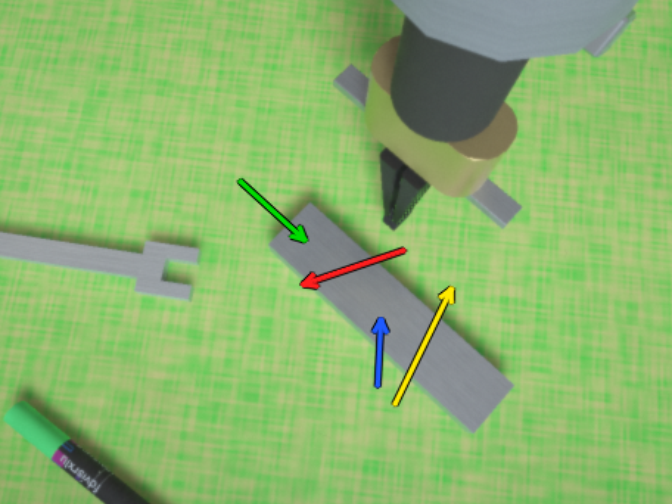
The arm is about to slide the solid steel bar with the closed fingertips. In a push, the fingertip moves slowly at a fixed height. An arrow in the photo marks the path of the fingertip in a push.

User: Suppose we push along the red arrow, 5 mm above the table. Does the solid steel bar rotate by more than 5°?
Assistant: Yes.
